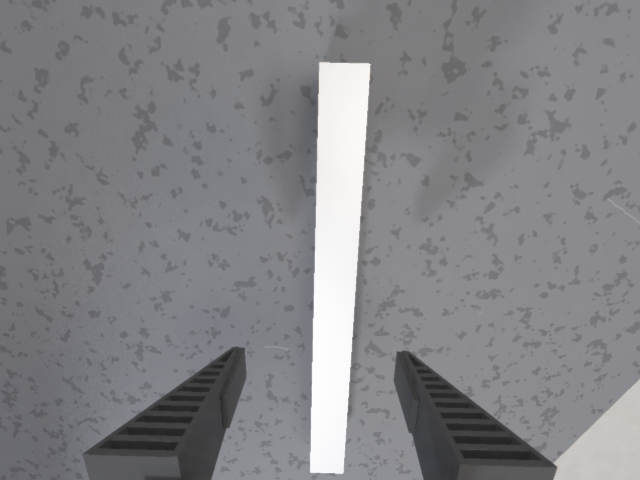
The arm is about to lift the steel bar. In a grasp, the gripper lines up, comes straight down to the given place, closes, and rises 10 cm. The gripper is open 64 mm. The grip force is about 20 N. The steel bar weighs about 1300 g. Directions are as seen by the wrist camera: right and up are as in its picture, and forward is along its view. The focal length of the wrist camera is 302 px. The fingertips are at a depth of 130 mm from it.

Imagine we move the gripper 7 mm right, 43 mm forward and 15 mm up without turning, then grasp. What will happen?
It's held firmly, and lifts cleanly.

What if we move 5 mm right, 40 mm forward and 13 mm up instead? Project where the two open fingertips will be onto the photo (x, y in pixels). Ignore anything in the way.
[272, 311] and [386, 313]

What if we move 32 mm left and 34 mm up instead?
[171, 282] and [320, 286]

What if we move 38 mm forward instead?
[262, 334] and [377, 337]

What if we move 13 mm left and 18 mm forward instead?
[229, 347] and [360, 350]

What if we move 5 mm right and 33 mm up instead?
[257, 285] and [406, 288]

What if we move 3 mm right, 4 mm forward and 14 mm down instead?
[255, 389] and [399, 393]

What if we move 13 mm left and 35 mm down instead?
[215, 443] and [363, 447]

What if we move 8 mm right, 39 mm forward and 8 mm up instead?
[276, 320] and [391, 323]
